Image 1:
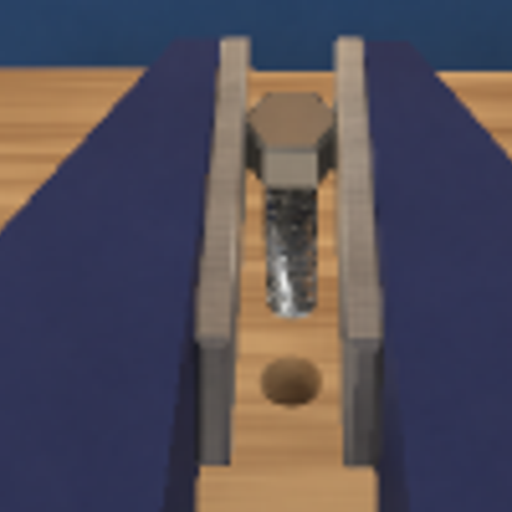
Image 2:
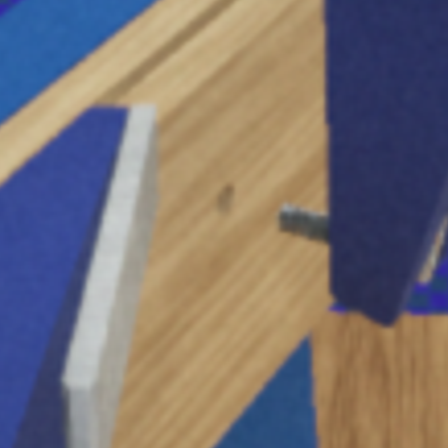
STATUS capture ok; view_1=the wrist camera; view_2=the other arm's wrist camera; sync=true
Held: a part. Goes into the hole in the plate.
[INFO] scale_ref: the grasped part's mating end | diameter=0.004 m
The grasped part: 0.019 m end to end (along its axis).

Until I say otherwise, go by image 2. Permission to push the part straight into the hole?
Yes. It's lined up and straight, so guide it straight in.
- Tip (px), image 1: [291, 301]
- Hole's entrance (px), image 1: [291, 381]
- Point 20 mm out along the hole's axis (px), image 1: [291, 200]
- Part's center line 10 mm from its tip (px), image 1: [291, 207]
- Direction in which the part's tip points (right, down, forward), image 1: [0.02, 0.78, 0.63]
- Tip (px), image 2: [283, 217]
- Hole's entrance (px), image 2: [225, 201]
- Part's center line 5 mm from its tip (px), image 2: [314, 226]
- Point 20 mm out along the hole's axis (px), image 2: [352, 236]
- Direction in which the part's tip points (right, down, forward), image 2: [-0.87, -0.20, 0.45]
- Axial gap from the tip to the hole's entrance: 9.2 mm
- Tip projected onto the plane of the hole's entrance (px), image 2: [225, 201]
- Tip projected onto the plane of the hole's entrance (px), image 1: [291, 380]
